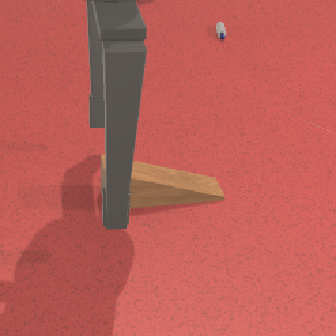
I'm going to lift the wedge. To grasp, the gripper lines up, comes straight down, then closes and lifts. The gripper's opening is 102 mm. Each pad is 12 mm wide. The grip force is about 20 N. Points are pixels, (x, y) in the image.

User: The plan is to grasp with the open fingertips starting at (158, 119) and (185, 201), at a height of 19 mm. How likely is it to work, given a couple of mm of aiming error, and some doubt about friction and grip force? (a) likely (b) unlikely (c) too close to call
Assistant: b
